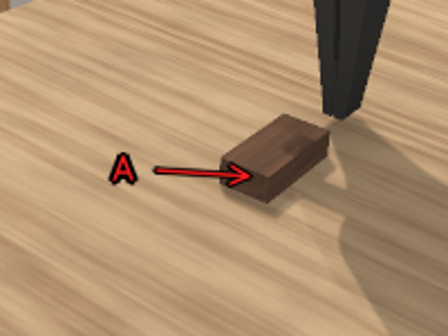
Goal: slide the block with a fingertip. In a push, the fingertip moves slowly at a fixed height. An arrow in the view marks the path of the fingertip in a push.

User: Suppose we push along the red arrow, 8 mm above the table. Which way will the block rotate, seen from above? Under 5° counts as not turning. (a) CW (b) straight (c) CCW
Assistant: c
